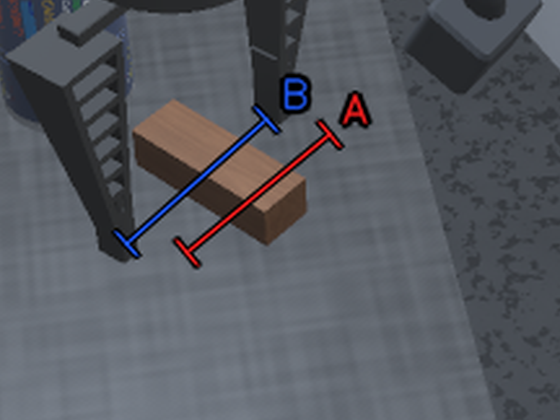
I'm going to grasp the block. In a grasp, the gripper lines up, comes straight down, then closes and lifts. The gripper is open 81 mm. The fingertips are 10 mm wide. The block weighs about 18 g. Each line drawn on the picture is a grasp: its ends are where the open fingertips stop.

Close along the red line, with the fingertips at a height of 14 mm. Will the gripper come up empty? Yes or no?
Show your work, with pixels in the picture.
Open fingertips: (187, 252) and (329, 134)
Way in: clear.
The fingers overlap it by 5 mm from their tips.
Width at the pads: 22 mm
Once gripped, the pads press on it head-on.
Weight: about 18 g
Center of mass: (219, 171), 23 mm horizontally from the middle of where it's gripped
The pads can hold that.
Answer: No
